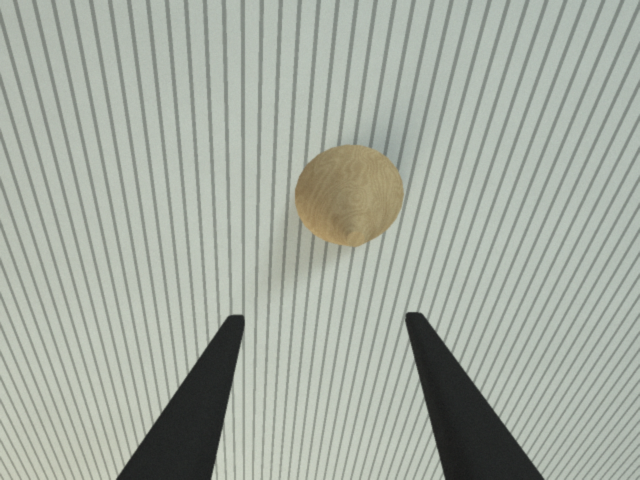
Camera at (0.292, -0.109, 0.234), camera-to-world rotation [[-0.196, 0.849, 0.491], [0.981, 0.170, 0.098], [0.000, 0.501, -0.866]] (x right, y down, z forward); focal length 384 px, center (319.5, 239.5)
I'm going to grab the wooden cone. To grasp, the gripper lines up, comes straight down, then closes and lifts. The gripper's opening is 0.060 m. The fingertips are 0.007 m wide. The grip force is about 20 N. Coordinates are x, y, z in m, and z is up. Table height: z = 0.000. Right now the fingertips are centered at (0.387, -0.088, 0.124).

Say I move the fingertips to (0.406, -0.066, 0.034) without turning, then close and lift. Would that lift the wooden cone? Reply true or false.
false

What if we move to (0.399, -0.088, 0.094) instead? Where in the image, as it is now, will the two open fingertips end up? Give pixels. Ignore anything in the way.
(253, 293) and (384, 291)

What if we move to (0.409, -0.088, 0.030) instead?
(267, 241) and (365, 239)

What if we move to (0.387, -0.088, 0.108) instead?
(251, 292) and (397, 290)
